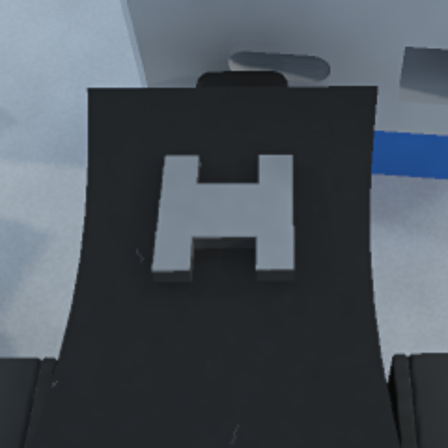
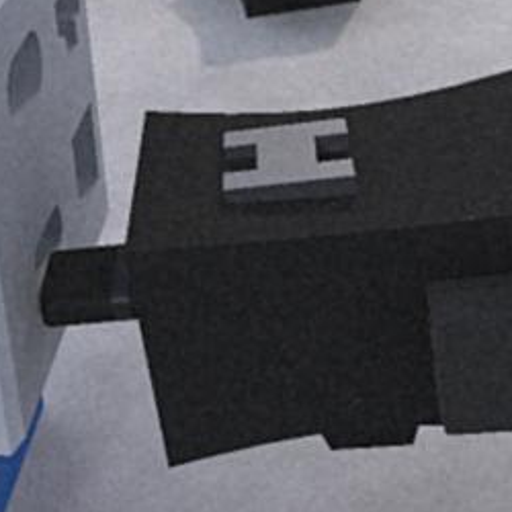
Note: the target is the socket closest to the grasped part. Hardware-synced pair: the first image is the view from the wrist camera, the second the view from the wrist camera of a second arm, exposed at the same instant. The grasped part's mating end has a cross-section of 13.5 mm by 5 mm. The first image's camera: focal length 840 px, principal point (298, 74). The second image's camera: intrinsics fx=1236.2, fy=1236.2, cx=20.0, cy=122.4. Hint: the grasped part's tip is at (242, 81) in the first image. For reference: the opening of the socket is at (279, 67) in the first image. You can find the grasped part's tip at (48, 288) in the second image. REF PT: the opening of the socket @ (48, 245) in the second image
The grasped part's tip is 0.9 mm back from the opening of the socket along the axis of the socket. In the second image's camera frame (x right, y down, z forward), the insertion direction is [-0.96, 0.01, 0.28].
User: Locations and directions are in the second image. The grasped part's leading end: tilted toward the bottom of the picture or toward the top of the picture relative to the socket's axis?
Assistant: Down

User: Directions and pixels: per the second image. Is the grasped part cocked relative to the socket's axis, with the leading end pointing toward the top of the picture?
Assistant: No

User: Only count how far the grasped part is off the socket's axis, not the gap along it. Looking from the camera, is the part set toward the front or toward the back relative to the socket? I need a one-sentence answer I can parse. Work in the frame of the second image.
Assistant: It is set toward the front.

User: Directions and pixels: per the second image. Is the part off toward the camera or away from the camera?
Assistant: toward the camera

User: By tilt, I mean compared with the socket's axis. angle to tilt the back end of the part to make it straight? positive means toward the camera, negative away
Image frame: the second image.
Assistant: +2°
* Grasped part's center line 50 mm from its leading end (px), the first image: (227, 428)
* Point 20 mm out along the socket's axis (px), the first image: (264, 187)
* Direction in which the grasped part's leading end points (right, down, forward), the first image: [-0.01, -0.75, 0.66]
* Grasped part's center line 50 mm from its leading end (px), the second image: (454, 249)
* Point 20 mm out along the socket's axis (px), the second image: (200, 248)
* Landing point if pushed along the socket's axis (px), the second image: (42, 288)
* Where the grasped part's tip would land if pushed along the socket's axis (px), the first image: (243, 77)

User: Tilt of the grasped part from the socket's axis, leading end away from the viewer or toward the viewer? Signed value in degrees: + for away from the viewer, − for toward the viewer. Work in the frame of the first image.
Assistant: 6
